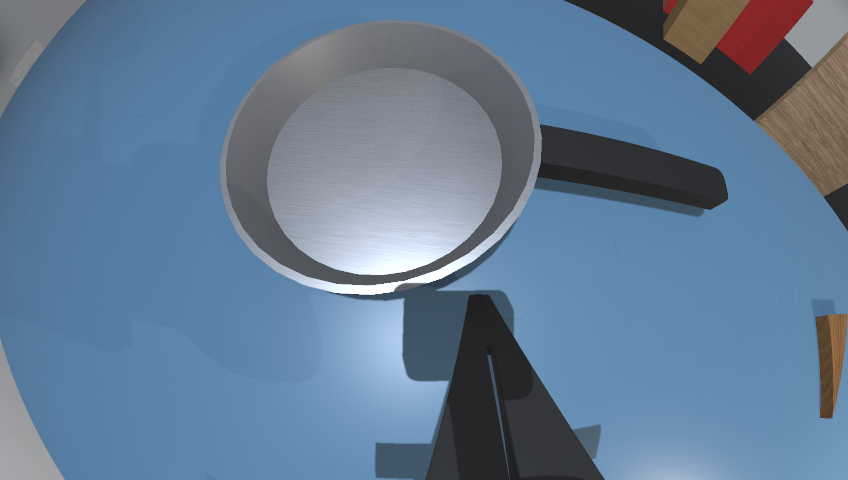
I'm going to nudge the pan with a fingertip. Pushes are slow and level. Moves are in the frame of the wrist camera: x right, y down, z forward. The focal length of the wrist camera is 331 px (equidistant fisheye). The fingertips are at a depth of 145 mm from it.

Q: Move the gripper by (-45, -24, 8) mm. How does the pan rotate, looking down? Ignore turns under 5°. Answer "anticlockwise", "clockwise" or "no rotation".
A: clockwise
